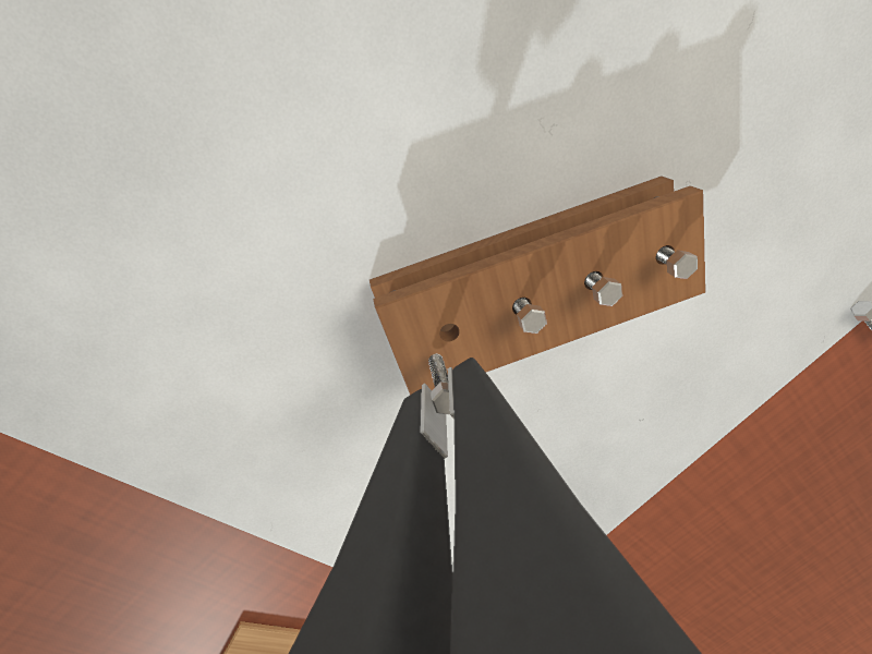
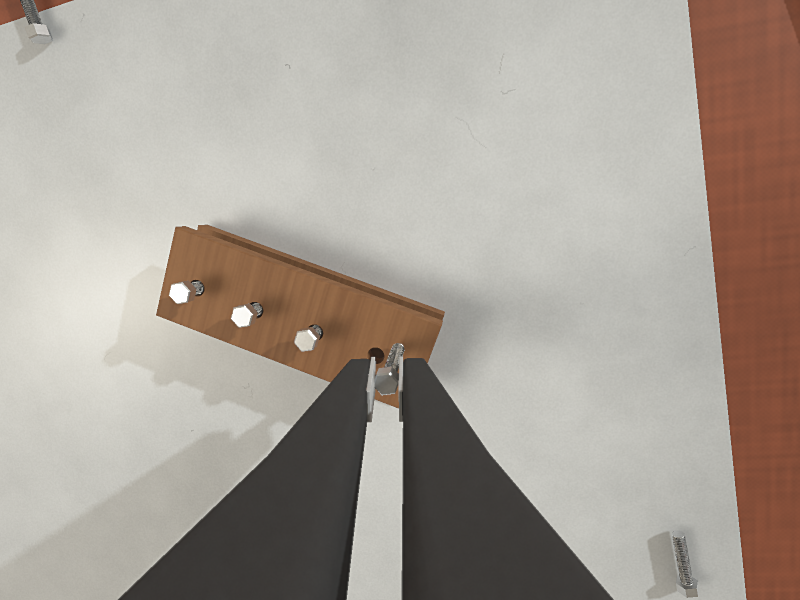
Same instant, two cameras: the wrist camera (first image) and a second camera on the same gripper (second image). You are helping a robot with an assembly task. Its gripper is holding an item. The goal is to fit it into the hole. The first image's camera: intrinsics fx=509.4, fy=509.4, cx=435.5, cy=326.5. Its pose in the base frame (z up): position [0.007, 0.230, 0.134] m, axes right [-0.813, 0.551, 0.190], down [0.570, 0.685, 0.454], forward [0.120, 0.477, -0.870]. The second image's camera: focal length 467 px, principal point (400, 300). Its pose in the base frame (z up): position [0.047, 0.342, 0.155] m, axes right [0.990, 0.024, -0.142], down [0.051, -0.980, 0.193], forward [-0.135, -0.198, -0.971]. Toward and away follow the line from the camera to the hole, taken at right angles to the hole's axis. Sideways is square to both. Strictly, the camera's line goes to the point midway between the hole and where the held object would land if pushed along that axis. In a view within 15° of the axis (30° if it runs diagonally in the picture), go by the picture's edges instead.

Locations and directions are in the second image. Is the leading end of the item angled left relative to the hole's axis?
Yes
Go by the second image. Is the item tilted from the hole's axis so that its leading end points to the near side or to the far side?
Near side
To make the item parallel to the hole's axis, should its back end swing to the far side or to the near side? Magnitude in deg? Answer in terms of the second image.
Near side, 6 degrees
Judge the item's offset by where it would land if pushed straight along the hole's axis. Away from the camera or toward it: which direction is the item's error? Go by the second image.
Toward the camera.
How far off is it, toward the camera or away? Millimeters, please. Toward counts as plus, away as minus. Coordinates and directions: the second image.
+6.3 mm
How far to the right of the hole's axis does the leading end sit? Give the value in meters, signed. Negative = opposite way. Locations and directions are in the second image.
+0.0049
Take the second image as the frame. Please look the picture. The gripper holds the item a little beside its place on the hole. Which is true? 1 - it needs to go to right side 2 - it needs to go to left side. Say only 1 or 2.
2
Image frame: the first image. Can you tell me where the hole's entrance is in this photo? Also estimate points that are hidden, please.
(449, 332)
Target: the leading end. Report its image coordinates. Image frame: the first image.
(435, 360)
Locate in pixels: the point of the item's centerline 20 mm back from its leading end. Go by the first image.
(445, 397)
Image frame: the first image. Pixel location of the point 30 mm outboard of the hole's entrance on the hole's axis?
(479, 398)
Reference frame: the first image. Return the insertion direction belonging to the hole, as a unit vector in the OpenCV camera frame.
[-0.19, -0.45, 0.87]
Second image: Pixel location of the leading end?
(398, 348)
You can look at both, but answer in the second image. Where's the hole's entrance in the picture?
(375, 355)
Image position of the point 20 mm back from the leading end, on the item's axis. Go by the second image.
(387, 380)
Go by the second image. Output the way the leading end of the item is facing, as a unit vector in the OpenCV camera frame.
[0.14, -0.31, 0.94]
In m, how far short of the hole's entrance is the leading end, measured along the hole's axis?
0.0020 m
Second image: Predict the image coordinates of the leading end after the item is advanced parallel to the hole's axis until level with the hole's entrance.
(399, 346)
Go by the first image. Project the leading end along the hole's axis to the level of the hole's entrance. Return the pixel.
(434, 356)
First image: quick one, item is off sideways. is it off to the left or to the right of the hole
to the left
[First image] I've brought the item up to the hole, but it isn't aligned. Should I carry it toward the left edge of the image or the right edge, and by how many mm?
The right edge, 6.2 mm
